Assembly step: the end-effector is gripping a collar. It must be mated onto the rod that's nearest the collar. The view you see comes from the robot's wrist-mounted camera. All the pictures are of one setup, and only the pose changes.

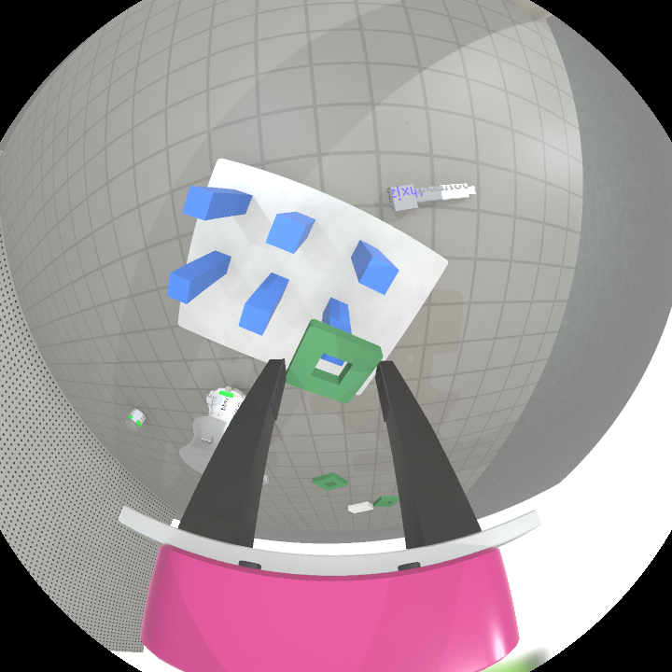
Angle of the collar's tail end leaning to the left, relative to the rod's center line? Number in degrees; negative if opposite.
1
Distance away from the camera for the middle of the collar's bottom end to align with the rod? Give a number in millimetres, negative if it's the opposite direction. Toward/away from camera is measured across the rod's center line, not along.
-4
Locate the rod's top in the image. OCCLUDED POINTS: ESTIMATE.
(335, 352)

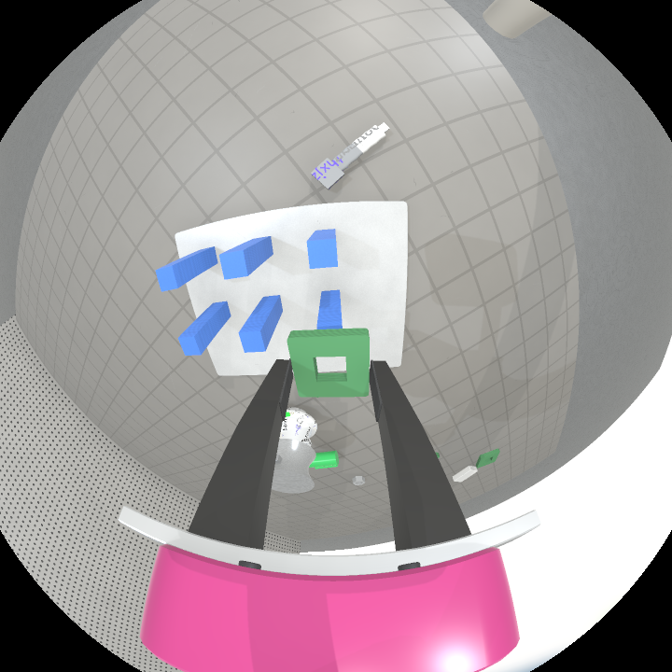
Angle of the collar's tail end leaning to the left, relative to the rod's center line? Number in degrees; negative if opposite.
3
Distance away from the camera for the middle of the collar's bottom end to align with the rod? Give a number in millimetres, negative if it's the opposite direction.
-8
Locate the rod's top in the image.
(330, 337)

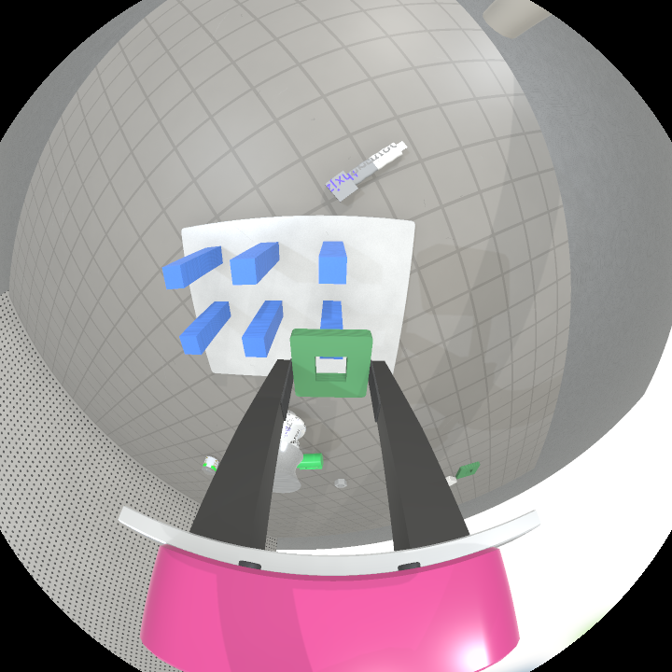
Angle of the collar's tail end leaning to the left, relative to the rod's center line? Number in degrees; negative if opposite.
0
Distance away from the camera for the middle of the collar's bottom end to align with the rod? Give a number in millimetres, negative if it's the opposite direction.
0
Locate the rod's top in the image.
(331, 349)

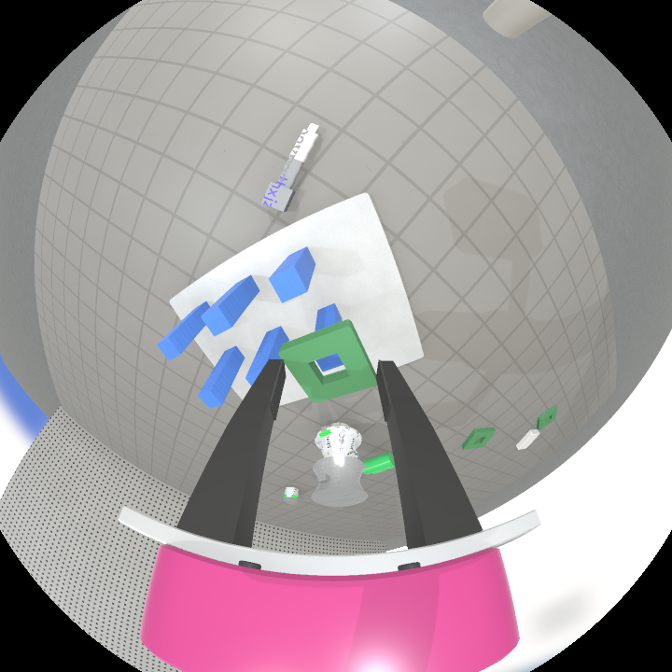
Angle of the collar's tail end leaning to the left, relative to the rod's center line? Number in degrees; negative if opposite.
3
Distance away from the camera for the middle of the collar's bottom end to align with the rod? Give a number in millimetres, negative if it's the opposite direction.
1
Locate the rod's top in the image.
(328, 359)
